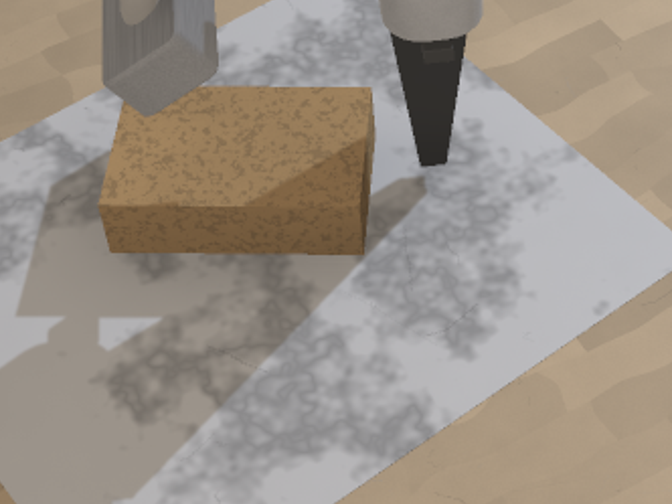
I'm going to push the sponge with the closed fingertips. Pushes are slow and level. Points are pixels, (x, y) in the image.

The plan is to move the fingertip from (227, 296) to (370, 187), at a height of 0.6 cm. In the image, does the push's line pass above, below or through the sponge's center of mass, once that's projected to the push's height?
Below it

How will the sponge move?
It slides, and turns counterclockwise by about 30° (seen from above).
